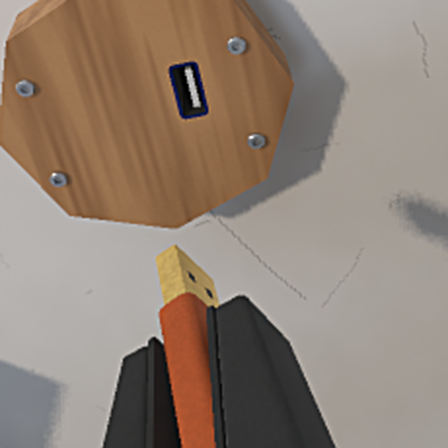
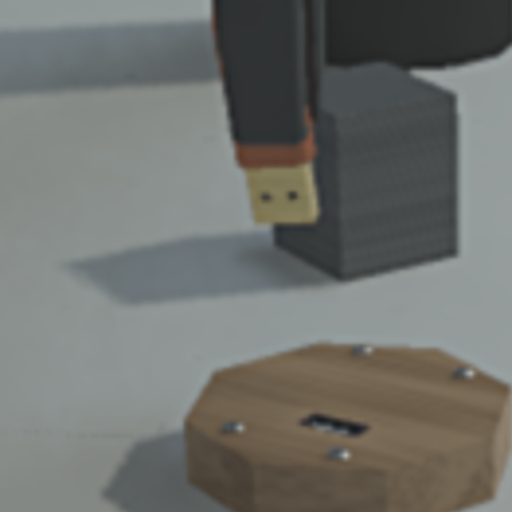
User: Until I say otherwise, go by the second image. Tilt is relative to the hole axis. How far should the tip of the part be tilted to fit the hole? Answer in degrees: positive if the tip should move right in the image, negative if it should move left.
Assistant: -6°
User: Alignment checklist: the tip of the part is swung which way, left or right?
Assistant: right
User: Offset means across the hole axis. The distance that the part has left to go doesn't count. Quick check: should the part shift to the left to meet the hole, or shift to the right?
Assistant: It should shift to the right.
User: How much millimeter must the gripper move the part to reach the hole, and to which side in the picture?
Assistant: 7.6 mm to the right
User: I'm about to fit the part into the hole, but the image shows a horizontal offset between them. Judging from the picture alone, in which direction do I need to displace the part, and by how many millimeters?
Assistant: Right, 7.6 mm.
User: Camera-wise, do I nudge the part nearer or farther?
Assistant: nearer
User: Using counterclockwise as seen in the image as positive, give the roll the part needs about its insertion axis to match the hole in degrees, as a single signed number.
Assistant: -24
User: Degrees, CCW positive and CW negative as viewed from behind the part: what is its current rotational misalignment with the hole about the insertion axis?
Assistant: 24°
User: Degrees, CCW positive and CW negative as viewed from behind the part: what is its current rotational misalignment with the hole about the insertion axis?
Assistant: 24°
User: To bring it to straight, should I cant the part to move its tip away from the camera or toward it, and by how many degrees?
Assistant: Tip toward the camera, 5°
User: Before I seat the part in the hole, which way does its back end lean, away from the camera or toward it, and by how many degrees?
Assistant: Toward the camera, by 5 degrees.
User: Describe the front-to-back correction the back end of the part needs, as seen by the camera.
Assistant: Leaning away from the camera
